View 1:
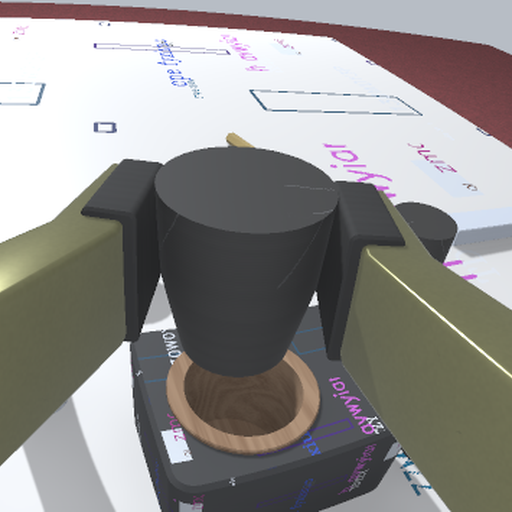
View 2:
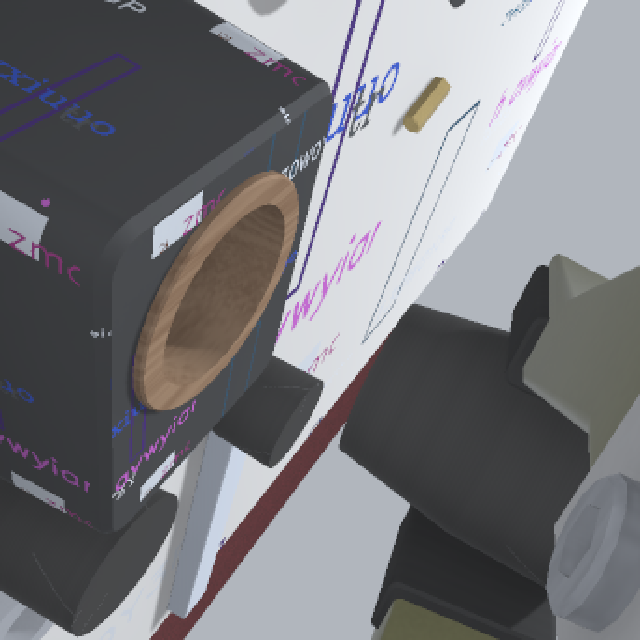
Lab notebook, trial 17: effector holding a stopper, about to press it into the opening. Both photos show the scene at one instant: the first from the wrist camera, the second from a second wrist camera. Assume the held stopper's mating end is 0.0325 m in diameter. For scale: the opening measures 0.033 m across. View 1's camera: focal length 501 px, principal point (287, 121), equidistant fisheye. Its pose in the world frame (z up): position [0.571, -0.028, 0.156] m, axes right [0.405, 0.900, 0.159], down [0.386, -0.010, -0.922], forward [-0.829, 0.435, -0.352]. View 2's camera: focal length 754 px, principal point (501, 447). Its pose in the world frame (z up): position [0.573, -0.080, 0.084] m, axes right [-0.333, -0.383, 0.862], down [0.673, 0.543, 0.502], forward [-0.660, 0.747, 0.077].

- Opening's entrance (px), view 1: (244, 387)
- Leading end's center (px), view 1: (234, 337)
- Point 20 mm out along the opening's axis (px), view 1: (252, 339)
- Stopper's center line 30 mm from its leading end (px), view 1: (243, 227)
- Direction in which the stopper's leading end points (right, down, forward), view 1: [-0.11, 0.94, 0.34]
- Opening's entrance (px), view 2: (228, 298)
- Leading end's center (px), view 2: (378, 377)
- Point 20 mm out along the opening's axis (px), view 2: (337, 361)
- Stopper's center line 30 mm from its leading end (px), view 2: (552, 467)
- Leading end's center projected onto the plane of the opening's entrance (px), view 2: (214, 281)
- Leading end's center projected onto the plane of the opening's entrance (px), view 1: (224, 406)

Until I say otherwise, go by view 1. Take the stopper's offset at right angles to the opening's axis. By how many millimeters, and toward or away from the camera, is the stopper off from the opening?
7.7 mm toward the camera.

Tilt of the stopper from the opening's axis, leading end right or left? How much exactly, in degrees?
Right, 3 degrees

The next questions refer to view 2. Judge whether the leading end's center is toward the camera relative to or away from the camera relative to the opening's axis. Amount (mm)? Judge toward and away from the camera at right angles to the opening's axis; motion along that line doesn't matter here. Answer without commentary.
Toward, 8.8 mm

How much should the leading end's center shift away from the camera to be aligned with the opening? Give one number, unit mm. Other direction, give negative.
8.8

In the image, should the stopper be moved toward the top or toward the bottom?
Bottom

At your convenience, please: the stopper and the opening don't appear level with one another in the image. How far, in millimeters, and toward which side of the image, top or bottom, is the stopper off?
Toward the top, 1.1 mm
